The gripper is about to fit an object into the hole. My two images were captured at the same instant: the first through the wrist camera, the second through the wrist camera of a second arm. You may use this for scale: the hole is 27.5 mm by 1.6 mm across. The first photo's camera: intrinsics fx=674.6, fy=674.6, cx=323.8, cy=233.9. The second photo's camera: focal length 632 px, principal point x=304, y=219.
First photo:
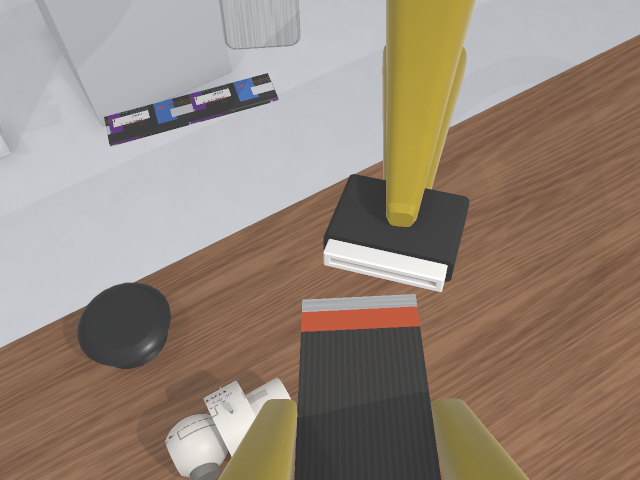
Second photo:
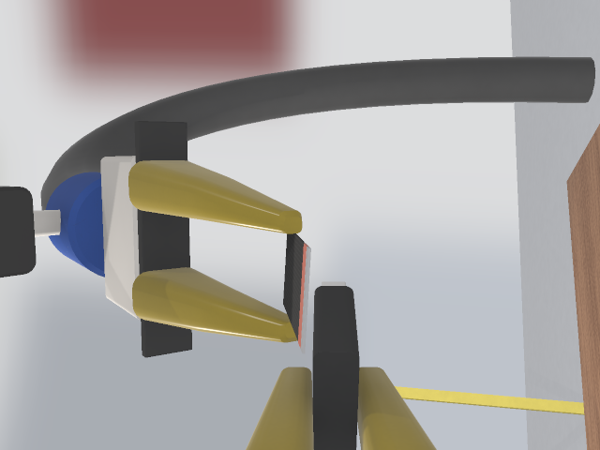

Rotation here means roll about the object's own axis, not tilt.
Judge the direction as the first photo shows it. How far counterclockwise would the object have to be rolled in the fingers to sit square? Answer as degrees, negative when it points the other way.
-3.8
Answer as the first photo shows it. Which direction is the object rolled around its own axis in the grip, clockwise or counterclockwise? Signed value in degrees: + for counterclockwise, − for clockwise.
3.8
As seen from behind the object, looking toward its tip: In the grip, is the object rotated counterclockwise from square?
yes
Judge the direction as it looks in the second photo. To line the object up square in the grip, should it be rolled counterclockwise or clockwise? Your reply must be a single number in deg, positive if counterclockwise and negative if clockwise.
3.8
